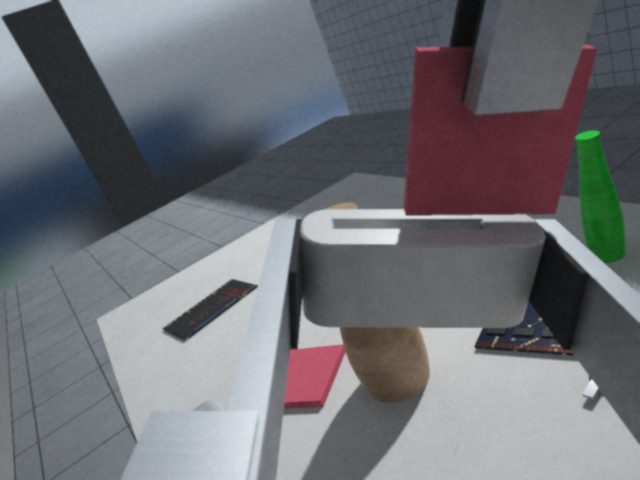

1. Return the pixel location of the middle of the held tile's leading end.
(478, 211)
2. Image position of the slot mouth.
(408, 223)
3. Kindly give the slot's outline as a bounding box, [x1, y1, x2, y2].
[333, 219, 485, 228]
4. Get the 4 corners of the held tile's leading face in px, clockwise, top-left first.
(403, 209), (549, 207), (555, 214), (405, 216)
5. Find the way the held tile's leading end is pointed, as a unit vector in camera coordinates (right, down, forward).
[0.01, 0.85, 0.52]
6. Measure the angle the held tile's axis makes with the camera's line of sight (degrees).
63
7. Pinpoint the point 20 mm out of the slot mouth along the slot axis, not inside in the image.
(414, 159)
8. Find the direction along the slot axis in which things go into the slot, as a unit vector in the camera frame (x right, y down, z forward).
[0.00, 0.85, 0.53]
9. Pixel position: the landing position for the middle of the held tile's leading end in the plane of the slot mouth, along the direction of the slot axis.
(477, 219)
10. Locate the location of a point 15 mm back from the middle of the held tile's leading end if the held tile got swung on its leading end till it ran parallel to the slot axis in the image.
(487, 164)
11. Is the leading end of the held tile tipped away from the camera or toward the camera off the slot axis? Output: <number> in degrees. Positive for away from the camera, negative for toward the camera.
0
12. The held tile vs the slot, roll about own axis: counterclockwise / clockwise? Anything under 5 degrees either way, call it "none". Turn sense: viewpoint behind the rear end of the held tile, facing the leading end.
none
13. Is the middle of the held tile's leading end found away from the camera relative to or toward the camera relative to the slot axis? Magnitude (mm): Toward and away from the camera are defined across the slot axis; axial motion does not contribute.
8 mm away
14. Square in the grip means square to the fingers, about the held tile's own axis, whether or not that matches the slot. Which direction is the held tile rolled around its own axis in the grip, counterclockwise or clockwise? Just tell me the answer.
clockwise
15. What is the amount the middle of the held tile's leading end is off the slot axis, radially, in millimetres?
21
